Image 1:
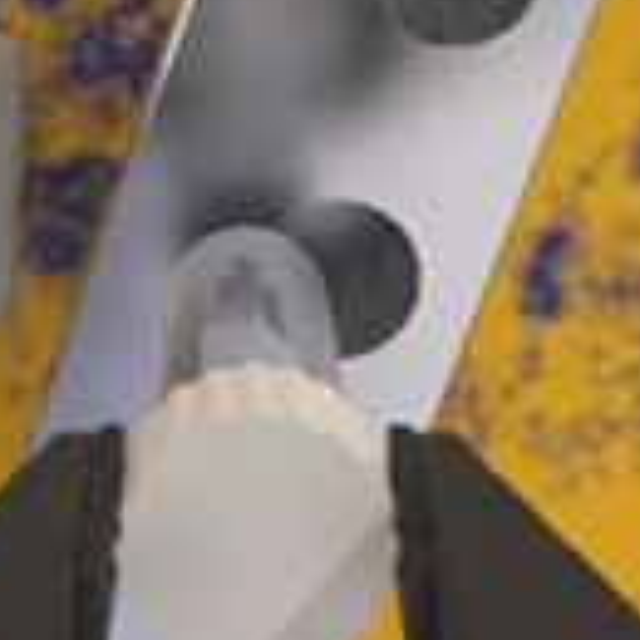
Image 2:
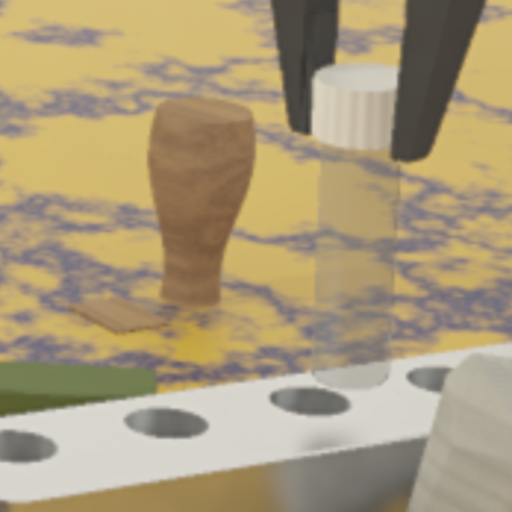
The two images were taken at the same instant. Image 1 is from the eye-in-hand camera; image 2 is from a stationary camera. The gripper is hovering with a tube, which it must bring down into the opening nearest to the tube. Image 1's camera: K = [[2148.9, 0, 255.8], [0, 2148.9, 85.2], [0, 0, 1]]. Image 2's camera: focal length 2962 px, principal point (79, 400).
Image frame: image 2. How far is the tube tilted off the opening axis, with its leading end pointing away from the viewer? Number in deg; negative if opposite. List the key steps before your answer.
Leading end at (349, 377)
50 mm back along its center line: (362, 122)
If it were straight, that would be at (376, 120)
The difference has a component of 2.8 px toward the viewer
At about 1.42 px/mm, that's 2.8 / 1.42 = 2.0 mm
Its back end leans asin(2.0 / 50) = 2° that way, so its leading end points away from the viewer
=> 2
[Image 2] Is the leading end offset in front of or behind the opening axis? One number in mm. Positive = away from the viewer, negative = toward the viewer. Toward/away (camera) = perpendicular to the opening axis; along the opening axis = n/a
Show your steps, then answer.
Image 2: leading end at (349, 377), opening at (310, 401)
Image 1: leading end at (246, 302), opening at (337, 279)
Let g be the gap along the axis, d the offset away from image 2's camera, and s the offset to the right in image 2
s ≈ 6.9 mm
In image 2 it looks 5.2 mm out along the axis: 0.94 g + 0.35 d = 5.2
In image 1 it looks 1.2 mm out along the axis: 0.32 g + 0.84 d + 0.44 s = 1.2
Solving: g = 7.4 mm, d = -5.0 mm
=> -5.0
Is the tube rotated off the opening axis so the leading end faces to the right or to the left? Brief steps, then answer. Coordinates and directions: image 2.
Leading end at (349, 377)
50 mm back along its center line: (362, 122)
If it were straight, that would be at (376, 120)
The difference has a component of 13.0 px to the left
At about 5.52 px/mm, that's 13.0 / 5.52 = 2.4 mm
Its back end leans asin(2.4 / 50) = 3° that way, so its leading end points to the right
=> Right
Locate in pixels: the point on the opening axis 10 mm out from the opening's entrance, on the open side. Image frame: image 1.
(341, 315)
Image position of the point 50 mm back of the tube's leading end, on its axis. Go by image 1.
(255, 502)
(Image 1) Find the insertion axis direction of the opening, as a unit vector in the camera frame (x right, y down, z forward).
[0.00, -0.23, 0.97]
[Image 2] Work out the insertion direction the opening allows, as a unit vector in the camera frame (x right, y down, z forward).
[-0.06, 0.93, 0.35]
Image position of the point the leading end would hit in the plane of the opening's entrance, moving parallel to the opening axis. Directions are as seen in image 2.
(345, 414)
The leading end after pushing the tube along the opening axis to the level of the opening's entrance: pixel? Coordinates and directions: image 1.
(246, 277)
